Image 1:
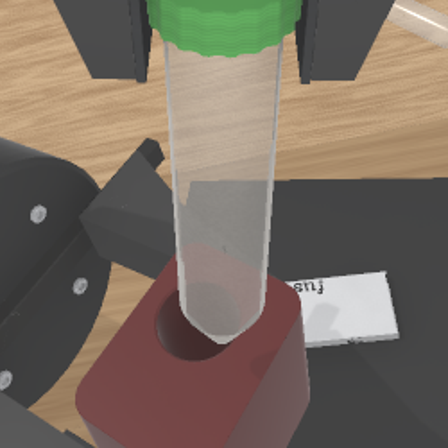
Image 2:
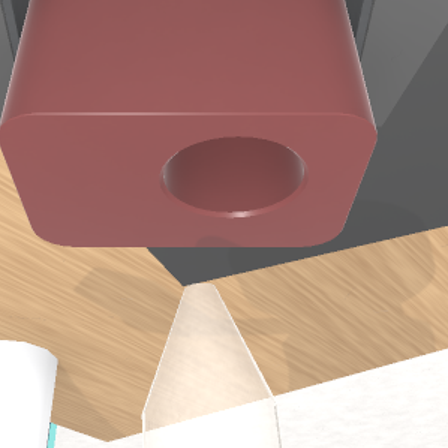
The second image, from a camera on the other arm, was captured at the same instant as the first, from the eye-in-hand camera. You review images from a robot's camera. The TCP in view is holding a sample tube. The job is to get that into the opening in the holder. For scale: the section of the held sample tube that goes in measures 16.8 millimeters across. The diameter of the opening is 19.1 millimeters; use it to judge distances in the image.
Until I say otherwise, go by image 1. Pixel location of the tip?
[222, 334]
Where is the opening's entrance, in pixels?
[197, 318]
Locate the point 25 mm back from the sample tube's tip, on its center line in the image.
[222, 266]
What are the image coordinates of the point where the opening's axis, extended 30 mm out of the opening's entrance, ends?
[176, 241]
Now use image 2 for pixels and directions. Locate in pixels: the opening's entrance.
[233, 180]
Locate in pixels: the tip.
[199, 287]
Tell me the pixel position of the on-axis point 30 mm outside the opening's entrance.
[247, 426]
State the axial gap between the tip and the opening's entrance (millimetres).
10.3
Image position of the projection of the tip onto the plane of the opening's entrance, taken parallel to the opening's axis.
[199, 220]
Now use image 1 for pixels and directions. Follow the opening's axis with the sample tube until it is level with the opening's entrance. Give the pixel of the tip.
[227, 358]
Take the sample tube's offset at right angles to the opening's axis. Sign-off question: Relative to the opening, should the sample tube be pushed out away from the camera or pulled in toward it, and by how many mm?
Out away from the camera, 11.1 mm
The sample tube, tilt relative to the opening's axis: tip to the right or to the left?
left
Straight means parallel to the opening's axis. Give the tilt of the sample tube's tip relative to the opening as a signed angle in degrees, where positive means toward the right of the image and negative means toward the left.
-7°
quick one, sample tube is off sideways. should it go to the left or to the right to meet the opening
to the left
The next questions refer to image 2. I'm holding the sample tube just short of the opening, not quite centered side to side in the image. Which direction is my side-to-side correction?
Rightward.
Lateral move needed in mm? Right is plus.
5.1 mm
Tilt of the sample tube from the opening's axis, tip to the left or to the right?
left
